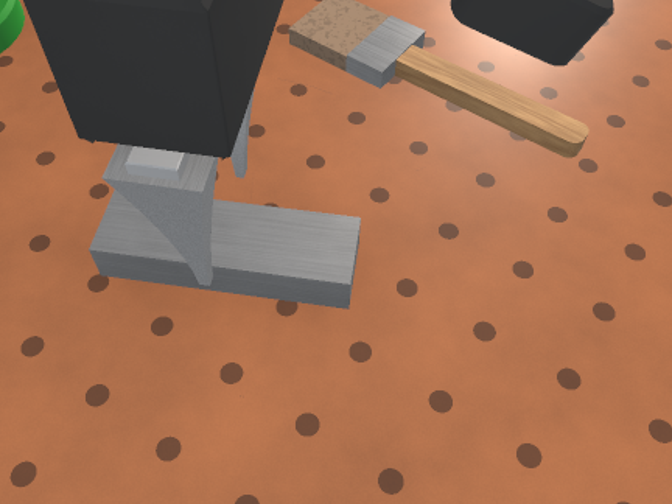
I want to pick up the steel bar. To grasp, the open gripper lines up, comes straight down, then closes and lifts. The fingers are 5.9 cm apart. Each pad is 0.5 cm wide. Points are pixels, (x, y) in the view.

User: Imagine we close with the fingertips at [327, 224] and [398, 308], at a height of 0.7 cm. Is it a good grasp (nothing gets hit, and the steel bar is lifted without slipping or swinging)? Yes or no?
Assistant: No
